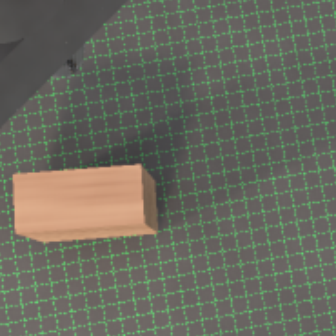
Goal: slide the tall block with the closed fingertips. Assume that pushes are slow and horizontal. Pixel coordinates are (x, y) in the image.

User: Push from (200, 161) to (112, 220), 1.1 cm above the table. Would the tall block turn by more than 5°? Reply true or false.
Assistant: true
